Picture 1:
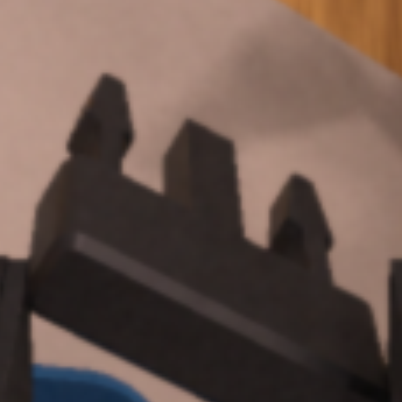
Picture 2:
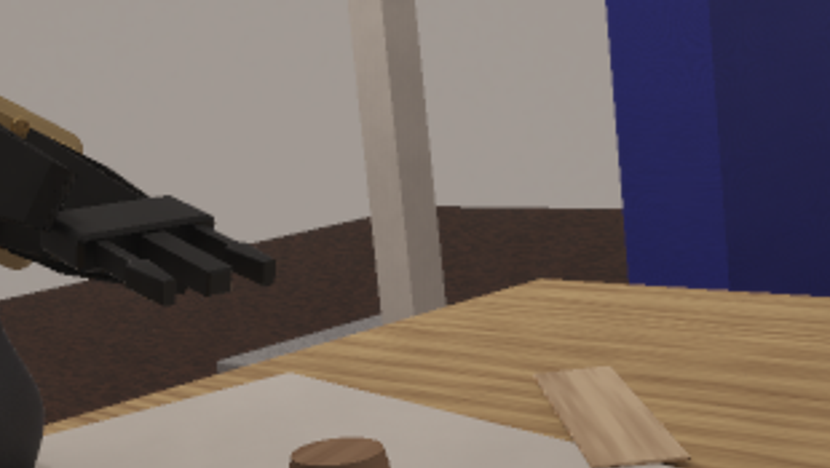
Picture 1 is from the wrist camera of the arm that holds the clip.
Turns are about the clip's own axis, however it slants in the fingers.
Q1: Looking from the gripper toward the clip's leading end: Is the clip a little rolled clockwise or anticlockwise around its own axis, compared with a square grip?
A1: Clockwise

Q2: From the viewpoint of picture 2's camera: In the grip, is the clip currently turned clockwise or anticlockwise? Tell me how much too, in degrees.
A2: Anticlockwise, 29.9 degrees

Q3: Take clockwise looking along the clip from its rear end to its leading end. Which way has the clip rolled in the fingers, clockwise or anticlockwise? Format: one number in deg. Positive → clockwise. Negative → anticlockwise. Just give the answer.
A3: 29.9

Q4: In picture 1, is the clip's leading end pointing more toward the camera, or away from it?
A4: Away
